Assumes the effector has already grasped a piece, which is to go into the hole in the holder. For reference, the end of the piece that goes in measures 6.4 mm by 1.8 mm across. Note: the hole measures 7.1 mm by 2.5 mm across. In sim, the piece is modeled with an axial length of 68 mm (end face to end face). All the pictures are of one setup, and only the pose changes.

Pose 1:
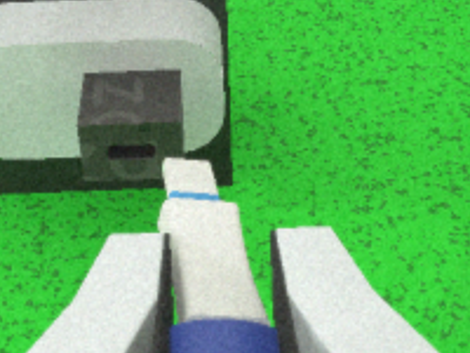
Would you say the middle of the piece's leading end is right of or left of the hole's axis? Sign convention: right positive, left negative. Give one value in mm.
8
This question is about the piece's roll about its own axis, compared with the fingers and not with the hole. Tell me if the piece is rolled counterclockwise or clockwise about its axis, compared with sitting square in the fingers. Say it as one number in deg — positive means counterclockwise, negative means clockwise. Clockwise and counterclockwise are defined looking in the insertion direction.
-15
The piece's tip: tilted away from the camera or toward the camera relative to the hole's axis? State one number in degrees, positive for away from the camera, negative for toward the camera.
1
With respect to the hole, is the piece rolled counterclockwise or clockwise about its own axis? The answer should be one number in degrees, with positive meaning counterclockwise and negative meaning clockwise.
-15
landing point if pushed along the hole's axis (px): (185, 98)

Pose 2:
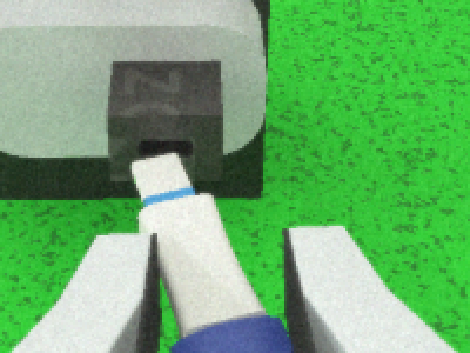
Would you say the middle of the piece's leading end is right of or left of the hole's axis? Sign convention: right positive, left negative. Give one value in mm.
-1
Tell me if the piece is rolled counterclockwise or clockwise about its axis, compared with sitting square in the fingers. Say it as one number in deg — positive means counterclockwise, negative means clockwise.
-1
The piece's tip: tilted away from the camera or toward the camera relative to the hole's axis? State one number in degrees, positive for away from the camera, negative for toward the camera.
-4
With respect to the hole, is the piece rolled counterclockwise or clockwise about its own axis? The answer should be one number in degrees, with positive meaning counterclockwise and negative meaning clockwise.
2
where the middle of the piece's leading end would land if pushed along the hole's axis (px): (154, 152)

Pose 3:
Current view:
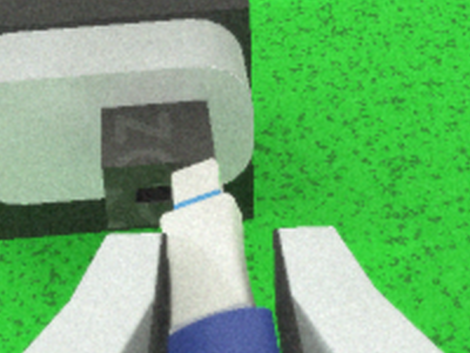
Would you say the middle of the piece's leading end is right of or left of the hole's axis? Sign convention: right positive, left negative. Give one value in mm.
5
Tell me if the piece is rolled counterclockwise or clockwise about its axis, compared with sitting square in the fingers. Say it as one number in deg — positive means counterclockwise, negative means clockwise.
19
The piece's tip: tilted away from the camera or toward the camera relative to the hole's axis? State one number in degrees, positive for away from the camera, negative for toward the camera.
3
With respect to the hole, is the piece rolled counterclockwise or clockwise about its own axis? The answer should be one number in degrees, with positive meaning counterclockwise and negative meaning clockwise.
18
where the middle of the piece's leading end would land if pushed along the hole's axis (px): (194, 169)

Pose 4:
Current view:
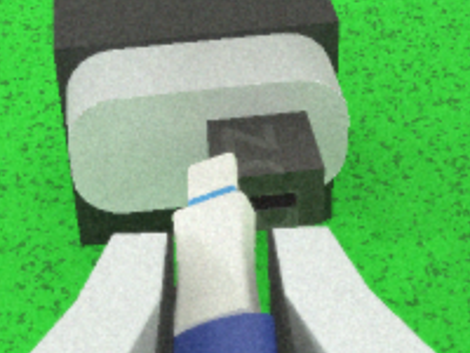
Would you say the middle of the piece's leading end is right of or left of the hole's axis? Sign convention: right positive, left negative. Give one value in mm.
-7
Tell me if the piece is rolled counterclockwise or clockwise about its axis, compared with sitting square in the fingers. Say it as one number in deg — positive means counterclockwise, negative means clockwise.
21
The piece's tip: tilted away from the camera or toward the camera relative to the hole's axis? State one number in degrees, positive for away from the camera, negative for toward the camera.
2
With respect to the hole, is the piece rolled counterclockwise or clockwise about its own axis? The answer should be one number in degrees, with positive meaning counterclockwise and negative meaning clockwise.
21
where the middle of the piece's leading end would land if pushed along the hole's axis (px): (207, 140)

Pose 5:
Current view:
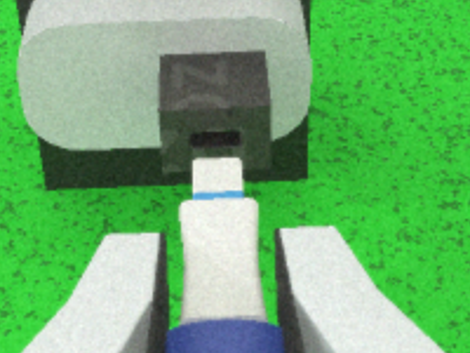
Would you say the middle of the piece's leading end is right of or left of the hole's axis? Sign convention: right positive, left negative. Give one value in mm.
0
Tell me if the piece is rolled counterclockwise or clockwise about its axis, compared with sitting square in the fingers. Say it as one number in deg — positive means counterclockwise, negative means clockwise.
0
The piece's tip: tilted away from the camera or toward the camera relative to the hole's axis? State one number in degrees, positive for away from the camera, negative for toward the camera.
0
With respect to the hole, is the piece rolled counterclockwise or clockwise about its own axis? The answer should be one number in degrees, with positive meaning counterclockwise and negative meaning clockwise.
0
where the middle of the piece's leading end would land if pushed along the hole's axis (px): (216, 140)

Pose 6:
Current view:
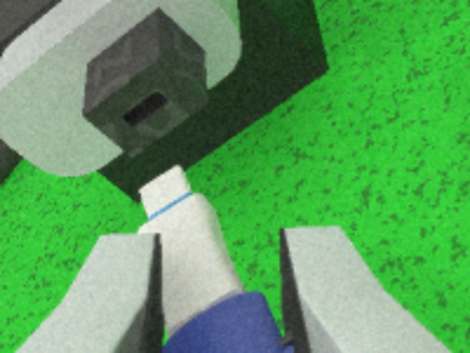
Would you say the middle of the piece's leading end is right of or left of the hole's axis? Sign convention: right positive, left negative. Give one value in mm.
2
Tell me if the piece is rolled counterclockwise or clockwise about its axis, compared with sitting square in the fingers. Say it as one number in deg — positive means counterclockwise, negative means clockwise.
28
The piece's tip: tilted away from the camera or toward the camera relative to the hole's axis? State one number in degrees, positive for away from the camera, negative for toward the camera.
9
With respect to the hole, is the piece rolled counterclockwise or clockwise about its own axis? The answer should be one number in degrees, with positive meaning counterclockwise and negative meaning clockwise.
-12
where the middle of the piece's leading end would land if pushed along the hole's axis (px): (161, 110)

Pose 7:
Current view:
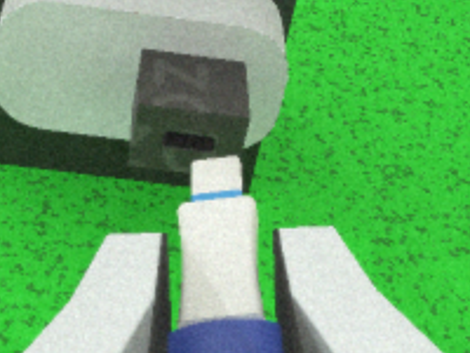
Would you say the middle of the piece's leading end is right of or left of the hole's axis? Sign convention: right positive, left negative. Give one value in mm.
4
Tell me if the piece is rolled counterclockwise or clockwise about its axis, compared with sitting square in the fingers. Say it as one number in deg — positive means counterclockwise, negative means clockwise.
6
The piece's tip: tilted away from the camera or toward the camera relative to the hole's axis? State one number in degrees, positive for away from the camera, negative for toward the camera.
0
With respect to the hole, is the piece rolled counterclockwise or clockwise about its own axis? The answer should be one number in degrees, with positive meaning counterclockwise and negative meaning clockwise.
18
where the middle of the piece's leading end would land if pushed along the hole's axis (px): (215, 140)

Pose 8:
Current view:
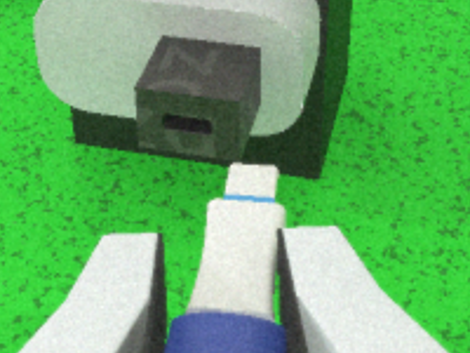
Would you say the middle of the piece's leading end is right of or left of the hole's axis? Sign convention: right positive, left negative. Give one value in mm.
11
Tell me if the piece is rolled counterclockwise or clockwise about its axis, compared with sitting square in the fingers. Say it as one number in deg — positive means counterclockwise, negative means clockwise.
-2
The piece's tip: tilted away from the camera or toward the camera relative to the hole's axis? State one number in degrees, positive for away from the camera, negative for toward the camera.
7
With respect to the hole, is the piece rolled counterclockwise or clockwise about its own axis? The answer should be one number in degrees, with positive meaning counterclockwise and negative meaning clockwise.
0
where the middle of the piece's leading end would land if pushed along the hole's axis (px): (267, 132)
